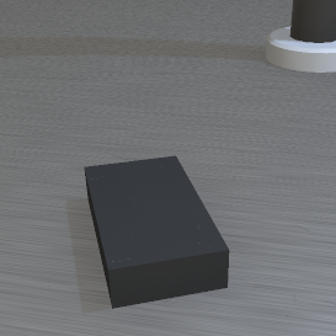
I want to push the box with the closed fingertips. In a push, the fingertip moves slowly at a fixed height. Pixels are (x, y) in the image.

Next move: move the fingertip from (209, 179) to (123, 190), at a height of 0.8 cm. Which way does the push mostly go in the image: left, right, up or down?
left

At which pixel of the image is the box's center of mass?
(148, 221)

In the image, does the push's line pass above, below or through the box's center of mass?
Above it

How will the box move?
It slides, and turns counterclockwise by about 35° (seen from above).
